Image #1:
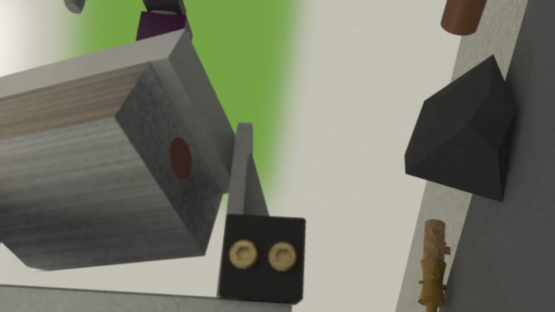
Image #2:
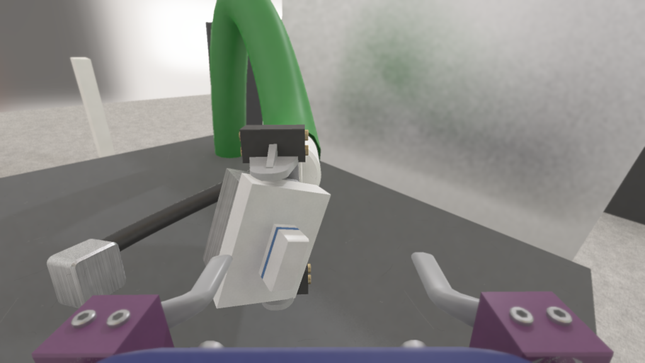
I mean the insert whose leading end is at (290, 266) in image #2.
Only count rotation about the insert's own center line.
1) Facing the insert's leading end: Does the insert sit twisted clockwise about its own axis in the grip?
Yes
